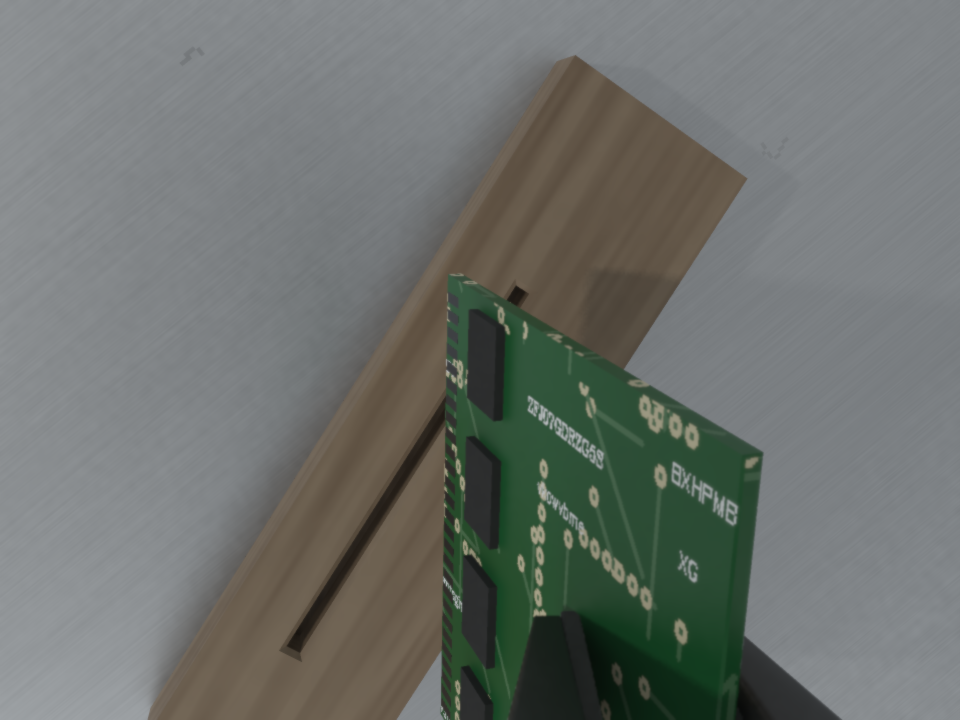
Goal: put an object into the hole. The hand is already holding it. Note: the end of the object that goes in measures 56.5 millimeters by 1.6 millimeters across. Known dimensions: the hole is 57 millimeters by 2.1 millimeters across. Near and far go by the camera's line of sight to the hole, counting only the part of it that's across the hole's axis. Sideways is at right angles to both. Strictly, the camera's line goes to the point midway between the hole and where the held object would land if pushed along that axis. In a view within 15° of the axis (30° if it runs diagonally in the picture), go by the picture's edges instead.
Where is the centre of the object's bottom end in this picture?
(449, 506)

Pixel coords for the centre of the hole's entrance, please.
(406, 473)

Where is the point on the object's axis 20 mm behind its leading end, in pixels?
(512, 582)

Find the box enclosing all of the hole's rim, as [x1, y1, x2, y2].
[287, 288, 528, 653]

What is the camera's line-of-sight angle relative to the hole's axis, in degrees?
18

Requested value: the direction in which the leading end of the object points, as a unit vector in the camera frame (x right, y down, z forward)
[-0.35, -0.27, 0.90]

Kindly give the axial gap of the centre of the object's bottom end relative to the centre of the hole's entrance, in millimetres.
13.9

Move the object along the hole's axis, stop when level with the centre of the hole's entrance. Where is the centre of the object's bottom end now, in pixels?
(434, 472)

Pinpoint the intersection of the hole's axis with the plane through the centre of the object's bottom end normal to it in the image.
(419, 508)

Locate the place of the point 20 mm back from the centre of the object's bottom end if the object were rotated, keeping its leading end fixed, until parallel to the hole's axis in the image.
(478, 570)

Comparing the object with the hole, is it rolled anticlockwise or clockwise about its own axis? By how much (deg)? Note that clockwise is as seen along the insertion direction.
33° anticlockwise

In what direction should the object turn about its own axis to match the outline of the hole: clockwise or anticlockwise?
clockwise

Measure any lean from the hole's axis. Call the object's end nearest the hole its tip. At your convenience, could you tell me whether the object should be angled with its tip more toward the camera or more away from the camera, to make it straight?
Away

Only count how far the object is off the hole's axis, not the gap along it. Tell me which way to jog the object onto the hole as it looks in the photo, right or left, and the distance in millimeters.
Left, 3.4 millimeters

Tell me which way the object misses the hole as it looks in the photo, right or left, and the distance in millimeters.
Right, 3.4 millimeters

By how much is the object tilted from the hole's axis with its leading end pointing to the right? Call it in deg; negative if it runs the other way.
-8

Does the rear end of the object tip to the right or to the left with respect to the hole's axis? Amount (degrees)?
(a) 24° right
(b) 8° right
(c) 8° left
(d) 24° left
b
